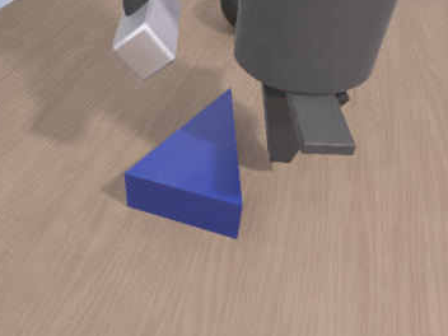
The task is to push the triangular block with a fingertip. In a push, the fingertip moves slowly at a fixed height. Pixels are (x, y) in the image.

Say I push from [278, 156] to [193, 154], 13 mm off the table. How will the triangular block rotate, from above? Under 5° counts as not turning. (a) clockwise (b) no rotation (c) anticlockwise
c
